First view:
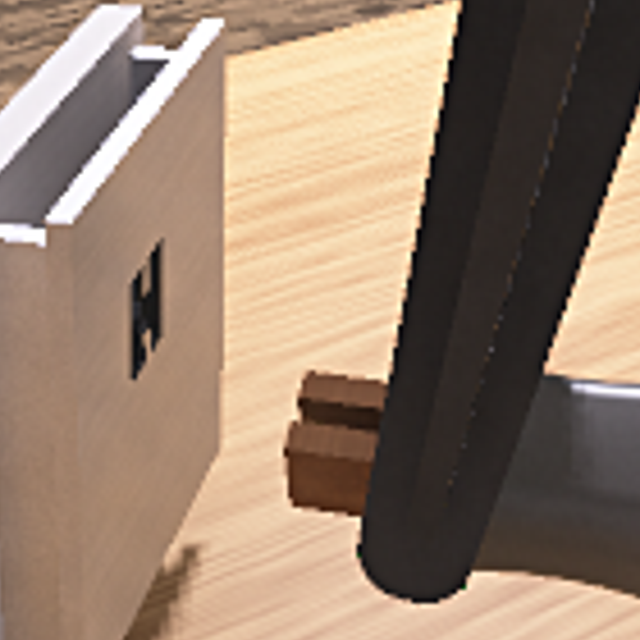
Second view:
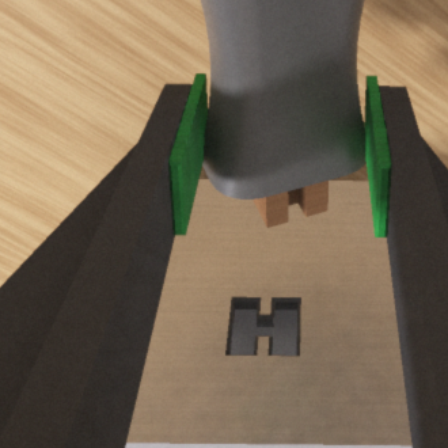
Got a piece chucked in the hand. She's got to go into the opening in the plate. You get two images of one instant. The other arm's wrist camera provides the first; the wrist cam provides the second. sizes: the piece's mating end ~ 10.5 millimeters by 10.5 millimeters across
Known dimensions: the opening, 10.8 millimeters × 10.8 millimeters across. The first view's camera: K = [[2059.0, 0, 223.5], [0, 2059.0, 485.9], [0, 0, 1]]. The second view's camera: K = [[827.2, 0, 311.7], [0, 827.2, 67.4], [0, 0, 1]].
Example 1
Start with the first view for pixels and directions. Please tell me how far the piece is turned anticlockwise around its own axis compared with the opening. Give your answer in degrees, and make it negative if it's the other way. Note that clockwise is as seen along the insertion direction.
+22.5
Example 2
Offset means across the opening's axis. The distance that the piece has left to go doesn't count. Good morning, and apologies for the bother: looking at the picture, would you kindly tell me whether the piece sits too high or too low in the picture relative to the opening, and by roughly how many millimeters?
Too low, by 11.3 mm
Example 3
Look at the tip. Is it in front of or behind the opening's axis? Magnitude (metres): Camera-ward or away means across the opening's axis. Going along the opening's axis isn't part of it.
0.0027 m behind
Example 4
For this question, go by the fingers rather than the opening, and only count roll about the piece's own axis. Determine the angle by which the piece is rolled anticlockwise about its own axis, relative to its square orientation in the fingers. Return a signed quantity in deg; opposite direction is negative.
+22.5
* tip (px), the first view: (297, 438)
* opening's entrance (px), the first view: (147, 310)
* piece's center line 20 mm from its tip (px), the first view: (483, 465)
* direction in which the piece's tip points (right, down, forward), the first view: [-0.97, -0.14, 0.21]
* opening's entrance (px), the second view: (264, 325)
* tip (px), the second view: (286, 199)
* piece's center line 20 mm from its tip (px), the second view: (284, 101)
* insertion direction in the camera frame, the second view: [-0.01, 0.83, 0.55]
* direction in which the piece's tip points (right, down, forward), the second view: [-0.01, 0.83, 0.55]
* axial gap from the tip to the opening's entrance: 0.0176 m
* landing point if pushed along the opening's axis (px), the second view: (286, 274)
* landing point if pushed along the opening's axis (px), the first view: (139, 415)
